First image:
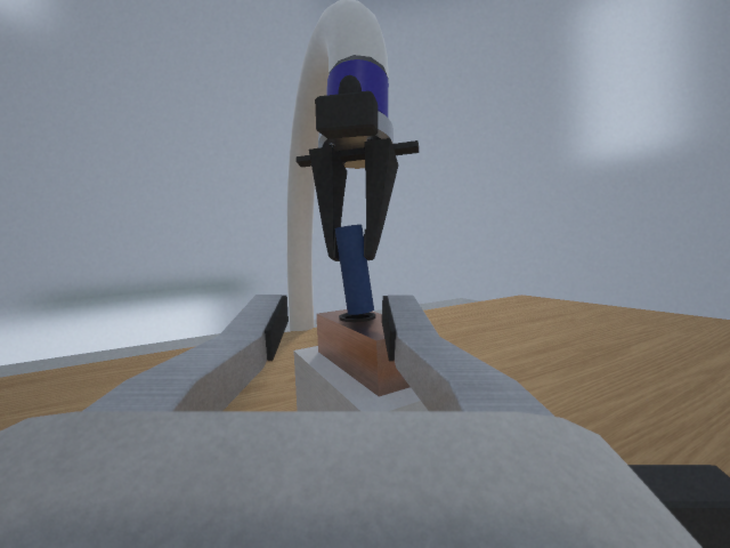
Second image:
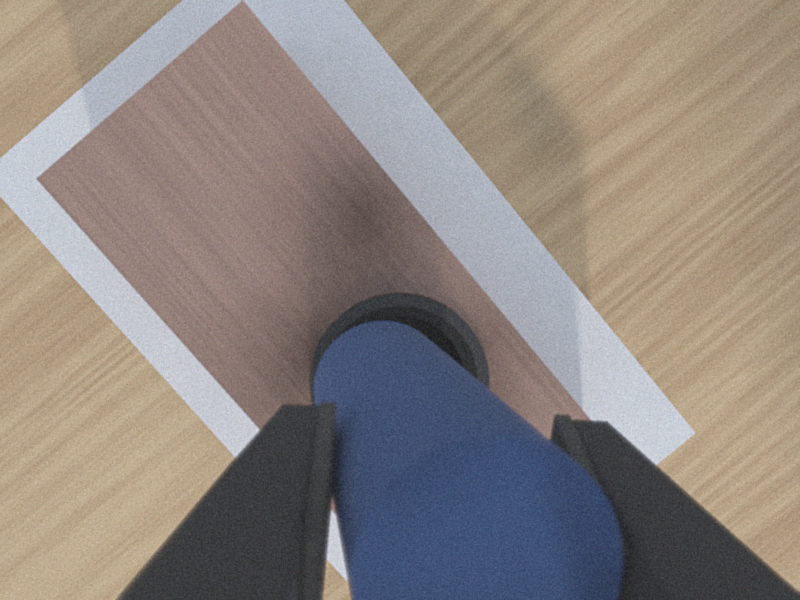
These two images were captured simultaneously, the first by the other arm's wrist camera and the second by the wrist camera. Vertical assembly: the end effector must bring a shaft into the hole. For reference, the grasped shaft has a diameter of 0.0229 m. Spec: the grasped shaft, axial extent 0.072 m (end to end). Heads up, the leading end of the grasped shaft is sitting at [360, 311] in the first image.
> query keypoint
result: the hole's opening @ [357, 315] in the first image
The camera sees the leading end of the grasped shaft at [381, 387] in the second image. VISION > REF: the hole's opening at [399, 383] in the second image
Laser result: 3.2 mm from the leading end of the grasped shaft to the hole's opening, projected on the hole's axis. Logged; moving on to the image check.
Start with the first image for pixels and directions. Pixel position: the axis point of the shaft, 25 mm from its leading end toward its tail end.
[356, 282]
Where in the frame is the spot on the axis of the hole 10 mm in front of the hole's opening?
[356, 303]
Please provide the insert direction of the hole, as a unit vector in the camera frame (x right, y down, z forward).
[0.05, 1.00, 0.05]
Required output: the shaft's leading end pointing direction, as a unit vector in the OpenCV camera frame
[0.15, 0.99, 0.03]
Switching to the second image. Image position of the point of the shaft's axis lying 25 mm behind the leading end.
[403, 425]
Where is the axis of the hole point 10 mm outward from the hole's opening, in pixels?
[402, 396]
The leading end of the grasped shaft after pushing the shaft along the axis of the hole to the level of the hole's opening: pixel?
[381, 383]
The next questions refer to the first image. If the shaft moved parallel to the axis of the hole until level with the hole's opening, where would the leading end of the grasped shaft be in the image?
[361, 315]
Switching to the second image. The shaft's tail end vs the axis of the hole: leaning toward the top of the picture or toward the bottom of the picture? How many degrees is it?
0°
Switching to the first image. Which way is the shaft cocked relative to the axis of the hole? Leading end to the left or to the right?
Right
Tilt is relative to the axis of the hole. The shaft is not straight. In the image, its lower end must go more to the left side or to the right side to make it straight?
left
